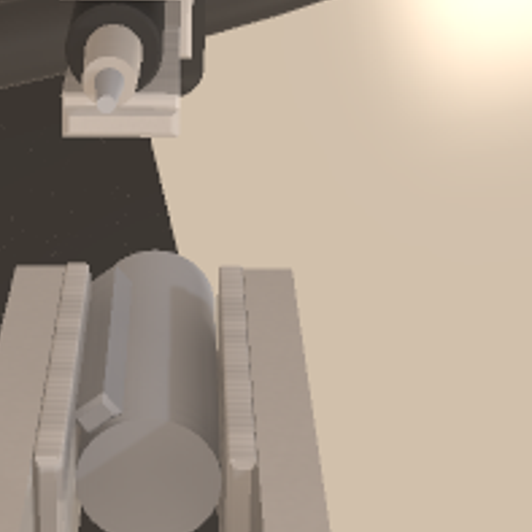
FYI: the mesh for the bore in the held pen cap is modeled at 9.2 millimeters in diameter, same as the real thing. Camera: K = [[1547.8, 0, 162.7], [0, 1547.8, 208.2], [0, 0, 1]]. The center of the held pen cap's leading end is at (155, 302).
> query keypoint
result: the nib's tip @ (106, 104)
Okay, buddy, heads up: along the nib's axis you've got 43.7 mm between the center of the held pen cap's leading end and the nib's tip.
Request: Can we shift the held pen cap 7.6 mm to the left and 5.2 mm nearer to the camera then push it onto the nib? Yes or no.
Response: Yes. It's already straight, so go ahead.
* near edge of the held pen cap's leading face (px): (160, 249)
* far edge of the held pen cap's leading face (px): (150, 354)
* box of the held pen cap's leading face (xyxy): [97, 249, 214, 354]
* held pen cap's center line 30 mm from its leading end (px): (149, 457)
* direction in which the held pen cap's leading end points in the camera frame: [0.01, -0.39, 0.92]
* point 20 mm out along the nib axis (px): (98, 163)
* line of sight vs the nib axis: 20°
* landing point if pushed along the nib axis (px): (162, 147)
